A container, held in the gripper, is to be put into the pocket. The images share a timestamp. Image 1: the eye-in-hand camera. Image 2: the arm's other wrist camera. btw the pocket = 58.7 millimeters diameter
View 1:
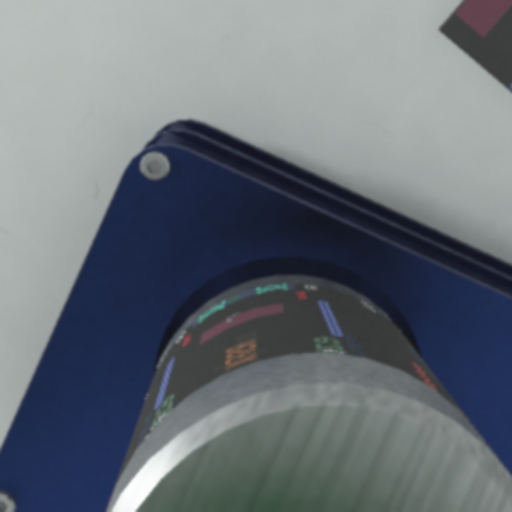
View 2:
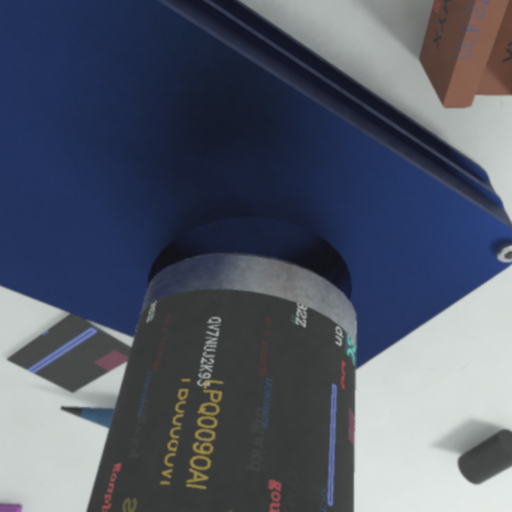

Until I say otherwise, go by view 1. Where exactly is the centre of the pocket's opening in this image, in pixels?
[289, 385]

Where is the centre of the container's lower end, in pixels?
[287, 411]

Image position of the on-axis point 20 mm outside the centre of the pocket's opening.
[284, 438]

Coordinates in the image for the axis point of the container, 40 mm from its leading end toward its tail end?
[301, 497]

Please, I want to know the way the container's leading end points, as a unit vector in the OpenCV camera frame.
[-0.10, 0.02, 1.00]

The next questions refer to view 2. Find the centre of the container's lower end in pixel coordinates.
[249, 309]

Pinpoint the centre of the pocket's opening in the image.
[248, 294]

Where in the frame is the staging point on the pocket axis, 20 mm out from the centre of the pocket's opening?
[248, 352]

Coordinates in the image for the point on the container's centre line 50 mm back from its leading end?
[221, 503]

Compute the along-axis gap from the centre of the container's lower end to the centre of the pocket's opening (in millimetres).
7.1 mm

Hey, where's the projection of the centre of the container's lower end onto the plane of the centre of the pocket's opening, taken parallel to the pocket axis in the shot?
[249, 290]

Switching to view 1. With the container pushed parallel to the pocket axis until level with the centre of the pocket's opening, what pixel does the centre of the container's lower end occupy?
[289, 393]

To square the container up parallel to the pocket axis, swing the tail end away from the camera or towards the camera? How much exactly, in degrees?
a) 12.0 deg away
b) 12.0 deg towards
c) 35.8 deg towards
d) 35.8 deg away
a

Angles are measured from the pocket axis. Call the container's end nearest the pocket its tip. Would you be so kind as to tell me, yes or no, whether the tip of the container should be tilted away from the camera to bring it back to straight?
No

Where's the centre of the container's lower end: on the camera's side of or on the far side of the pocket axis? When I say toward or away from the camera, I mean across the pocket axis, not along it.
Far side

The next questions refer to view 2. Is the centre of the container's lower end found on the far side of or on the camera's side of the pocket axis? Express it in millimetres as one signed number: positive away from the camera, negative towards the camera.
-2.0

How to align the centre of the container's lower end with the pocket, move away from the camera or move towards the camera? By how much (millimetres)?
Away, 2.0 mm

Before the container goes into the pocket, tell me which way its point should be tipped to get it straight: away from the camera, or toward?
Away

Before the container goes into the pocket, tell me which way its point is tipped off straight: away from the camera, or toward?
Toward
